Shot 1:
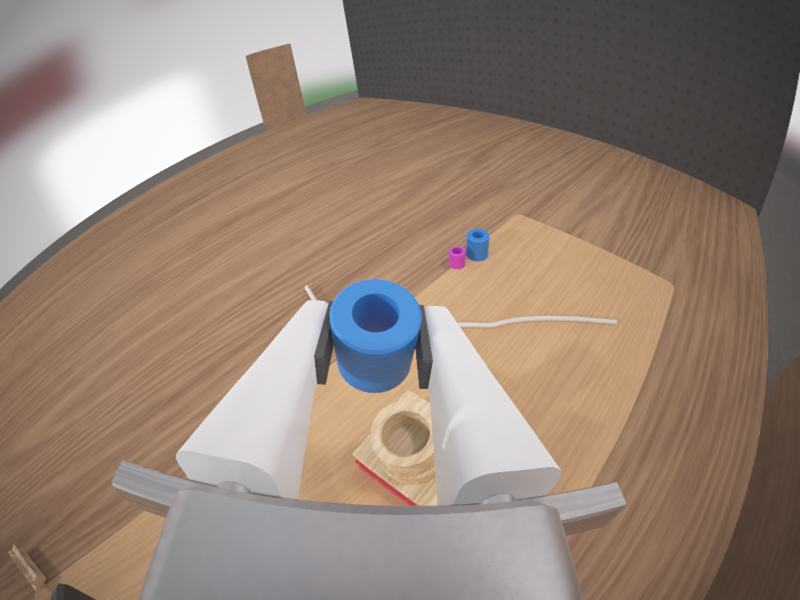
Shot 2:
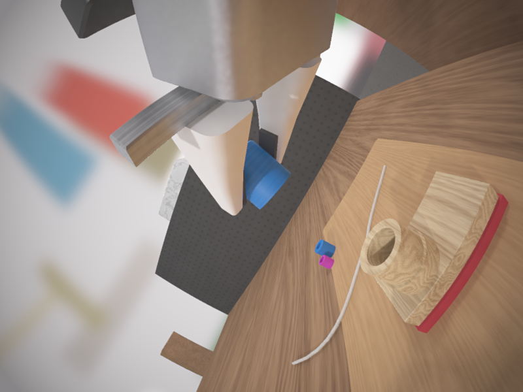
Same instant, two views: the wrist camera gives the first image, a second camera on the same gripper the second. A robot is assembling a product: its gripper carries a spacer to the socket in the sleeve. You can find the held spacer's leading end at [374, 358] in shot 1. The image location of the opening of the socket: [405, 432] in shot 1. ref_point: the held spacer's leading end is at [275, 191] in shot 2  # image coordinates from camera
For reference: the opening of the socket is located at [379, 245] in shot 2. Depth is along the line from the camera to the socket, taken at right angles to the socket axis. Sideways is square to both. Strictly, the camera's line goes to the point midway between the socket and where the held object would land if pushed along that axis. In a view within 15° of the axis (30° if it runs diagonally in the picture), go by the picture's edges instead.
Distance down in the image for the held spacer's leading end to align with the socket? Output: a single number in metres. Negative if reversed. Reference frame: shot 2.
0.000
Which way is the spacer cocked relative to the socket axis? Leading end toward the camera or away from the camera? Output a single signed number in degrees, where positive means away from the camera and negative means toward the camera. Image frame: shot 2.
-3
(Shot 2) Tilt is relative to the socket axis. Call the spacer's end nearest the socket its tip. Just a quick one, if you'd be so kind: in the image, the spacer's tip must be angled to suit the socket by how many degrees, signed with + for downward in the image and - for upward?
-14°
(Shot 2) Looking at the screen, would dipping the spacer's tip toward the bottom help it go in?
No
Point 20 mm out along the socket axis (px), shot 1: [398, 416]
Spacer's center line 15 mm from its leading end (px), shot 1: [375, 332]
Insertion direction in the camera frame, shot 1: [0.17, 0.66, 0.73]
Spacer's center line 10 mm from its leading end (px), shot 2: [259, 177]
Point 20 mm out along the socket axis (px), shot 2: [352, 231]
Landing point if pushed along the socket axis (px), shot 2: [379, 245]
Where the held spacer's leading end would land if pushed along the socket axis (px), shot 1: [405, 432]
